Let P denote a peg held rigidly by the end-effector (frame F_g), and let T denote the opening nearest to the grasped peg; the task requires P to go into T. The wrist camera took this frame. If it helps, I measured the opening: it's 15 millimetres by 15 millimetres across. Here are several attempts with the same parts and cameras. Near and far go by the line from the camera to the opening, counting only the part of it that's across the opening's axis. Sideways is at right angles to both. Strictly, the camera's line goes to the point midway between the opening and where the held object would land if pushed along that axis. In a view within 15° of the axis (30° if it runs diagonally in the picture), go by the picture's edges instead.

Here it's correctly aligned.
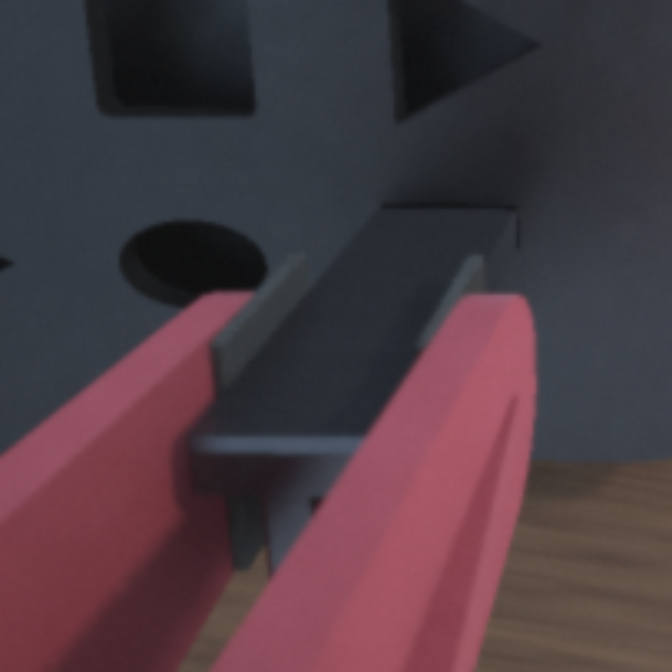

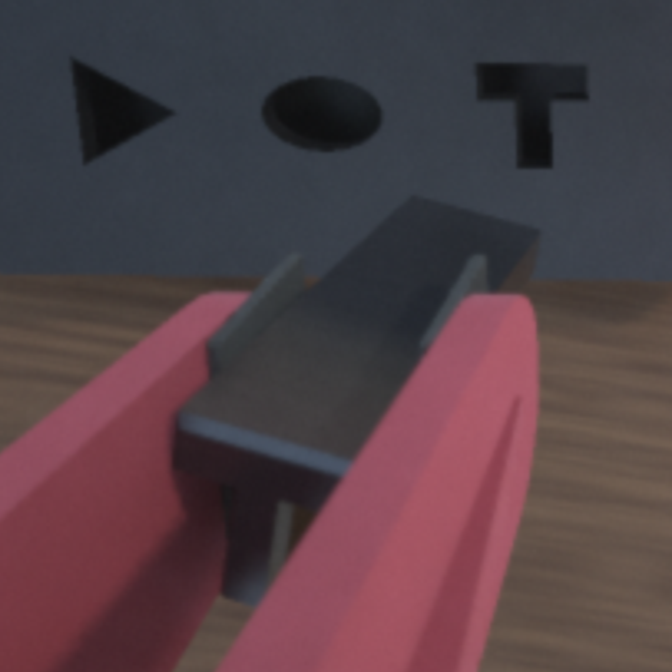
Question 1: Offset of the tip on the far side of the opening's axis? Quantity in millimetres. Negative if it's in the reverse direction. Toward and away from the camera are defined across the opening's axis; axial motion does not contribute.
6.4
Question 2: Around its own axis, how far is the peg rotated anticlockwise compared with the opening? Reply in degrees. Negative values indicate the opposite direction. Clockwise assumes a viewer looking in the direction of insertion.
-12

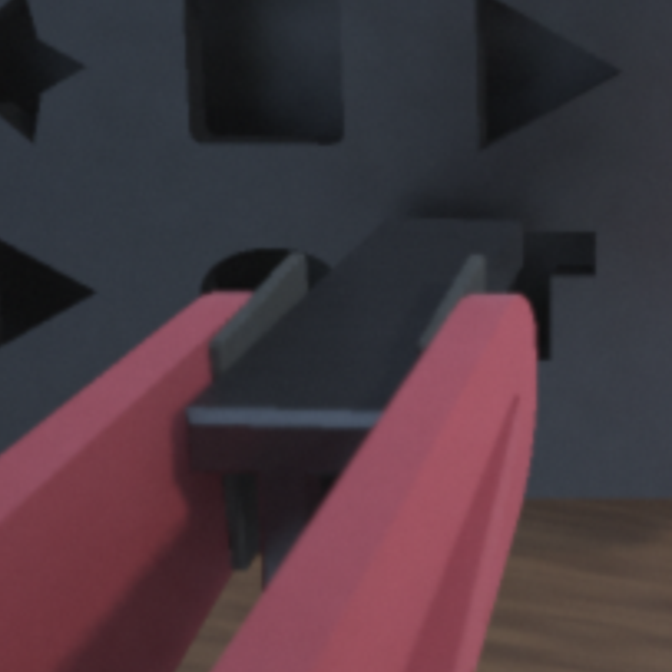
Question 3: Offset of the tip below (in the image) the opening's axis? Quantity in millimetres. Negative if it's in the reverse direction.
-2.3
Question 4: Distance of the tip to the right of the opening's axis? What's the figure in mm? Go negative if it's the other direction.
-7.4
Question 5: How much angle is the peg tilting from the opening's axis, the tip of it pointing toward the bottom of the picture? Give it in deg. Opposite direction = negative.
-1
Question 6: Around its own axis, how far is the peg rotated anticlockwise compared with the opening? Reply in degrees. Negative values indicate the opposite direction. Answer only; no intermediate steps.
0

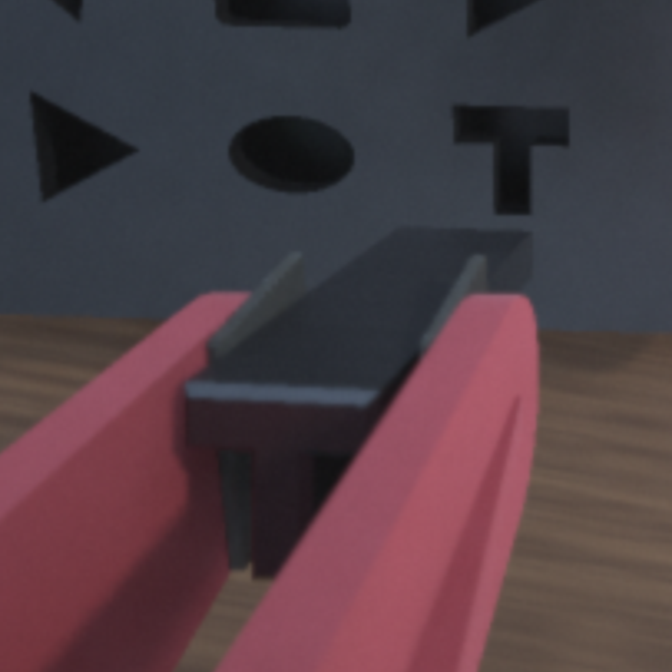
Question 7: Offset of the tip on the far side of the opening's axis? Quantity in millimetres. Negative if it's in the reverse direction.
5.0
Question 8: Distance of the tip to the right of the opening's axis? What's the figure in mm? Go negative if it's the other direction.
3.4
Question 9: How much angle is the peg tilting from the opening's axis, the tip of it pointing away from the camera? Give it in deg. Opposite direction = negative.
6
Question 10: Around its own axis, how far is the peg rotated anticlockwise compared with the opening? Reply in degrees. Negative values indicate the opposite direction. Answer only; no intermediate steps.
1

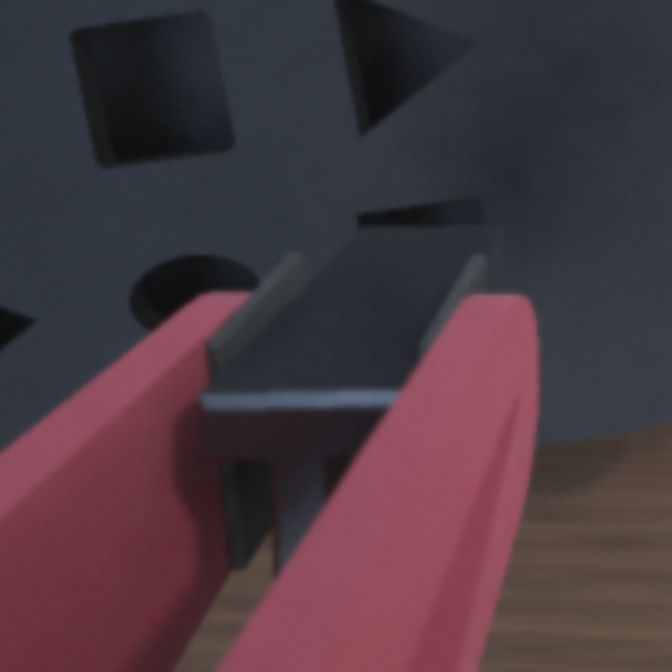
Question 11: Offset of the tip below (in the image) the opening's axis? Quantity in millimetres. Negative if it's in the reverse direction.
-1.0
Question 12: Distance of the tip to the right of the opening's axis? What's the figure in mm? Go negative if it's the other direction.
3.9
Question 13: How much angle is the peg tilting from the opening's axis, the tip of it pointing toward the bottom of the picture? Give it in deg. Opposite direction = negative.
2
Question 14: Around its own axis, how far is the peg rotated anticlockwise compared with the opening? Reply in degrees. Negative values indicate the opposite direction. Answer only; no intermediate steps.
-9
